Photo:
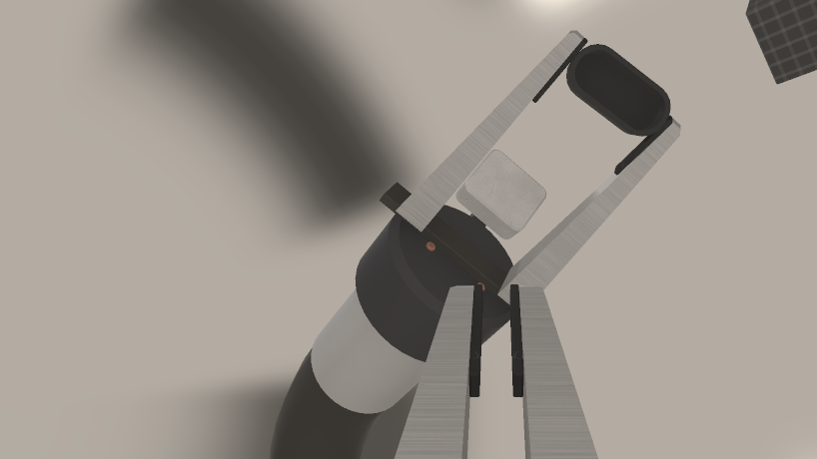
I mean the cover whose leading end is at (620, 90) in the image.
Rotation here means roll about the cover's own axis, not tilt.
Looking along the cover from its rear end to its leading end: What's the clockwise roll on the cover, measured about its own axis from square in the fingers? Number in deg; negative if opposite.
+4
